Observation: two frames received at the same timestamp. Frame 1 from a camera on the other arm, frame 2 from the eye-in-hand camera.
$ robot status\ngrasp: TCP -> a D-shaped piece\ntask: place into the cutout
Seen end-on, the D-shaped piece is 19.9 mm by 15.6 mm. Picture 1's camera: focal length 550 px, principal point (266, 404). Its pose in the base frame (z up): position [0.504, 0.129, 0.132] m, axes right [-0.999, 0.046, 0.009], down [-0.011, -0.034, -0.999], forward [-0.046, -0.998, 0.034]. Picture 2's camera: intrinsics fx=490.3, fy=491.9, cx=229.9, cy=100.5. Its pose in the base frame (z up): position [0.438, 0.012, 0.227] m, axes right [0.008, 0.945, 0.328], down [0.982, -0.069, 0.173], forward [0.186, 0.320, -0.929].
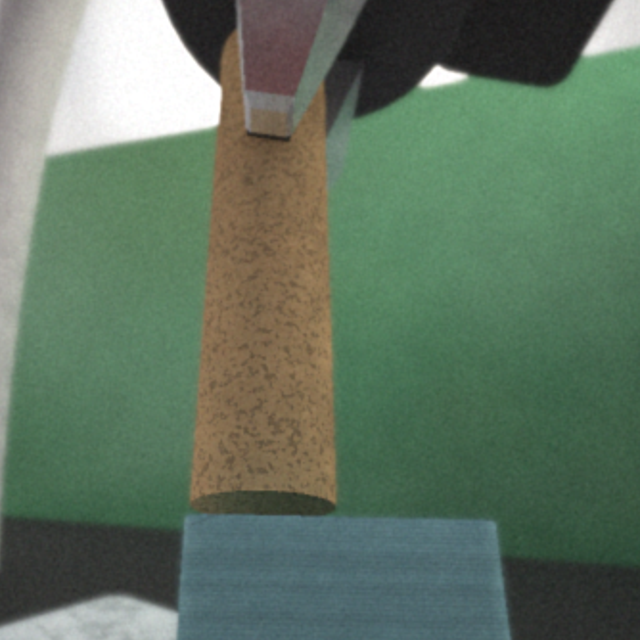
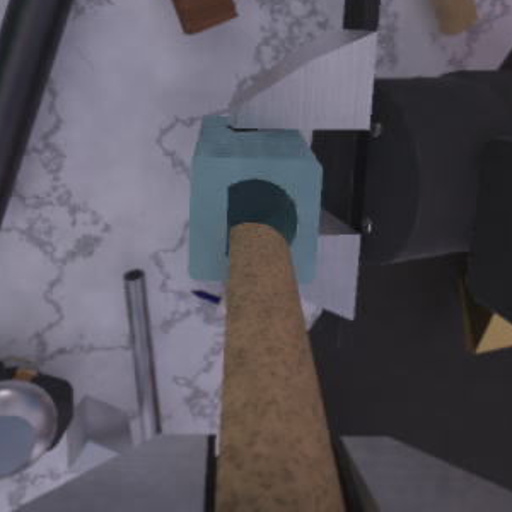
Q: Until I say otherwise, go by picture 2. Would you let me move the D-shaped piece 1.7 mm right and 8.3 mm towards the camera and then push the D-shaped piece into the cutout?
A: Yes. It's already straight, so go ahead.
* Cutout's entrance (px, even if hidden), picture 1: (325, 537)
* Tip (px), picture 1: (263, 507)
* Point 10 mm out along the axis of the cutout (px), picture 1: (324, 464)
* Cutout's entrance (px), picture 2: (254, 221)
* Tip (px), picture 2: (251, 259)
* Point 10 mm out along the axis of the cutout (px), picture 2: (256, 238)
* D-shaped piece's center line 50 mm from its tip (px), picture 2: (258, 415)
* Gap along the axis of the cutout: 3.9 mm
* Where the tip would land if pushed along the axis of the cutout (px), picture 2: (251, 252)
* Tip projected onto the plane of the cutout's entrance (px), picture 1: (262, 536)
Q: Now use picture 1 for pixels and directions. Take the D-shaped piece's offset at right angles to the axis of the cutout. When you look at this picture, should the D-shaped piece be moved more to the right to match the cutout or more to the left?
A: right
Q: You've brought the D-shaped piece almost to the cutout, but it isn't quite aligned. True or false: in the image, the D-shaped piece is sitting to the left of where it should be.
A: True
